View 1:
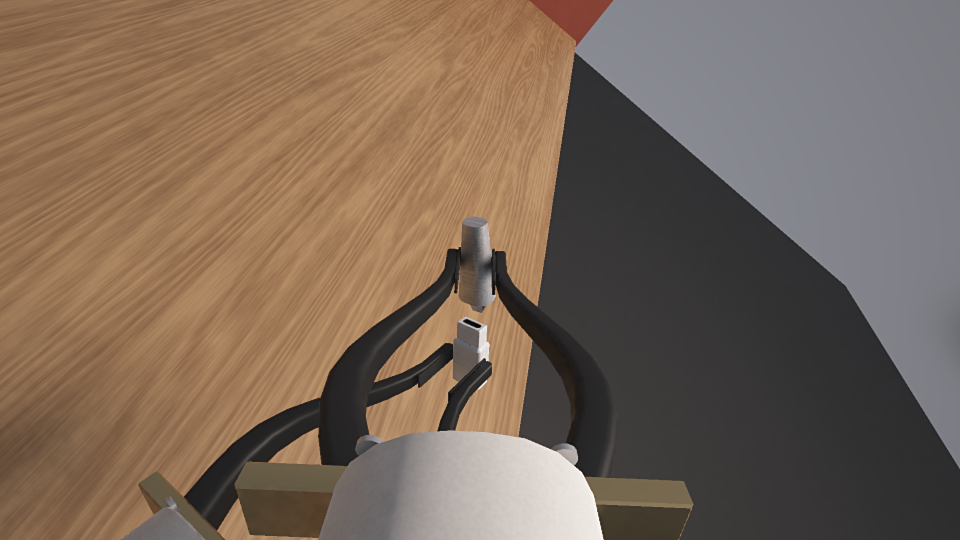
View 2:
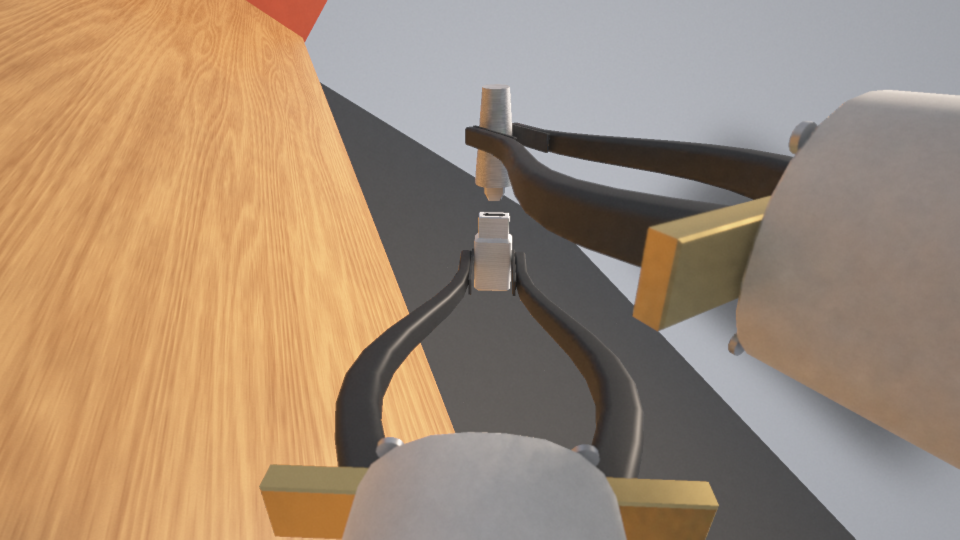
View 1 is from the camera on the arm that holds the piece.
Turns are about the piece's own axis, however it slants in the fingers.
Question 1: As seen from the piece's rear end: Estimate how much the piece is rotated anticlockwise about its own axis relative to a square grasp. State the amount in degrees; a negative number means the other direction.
-29

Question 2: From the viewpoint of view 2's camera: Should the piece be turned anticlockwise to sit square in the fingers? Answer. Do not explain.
Yes
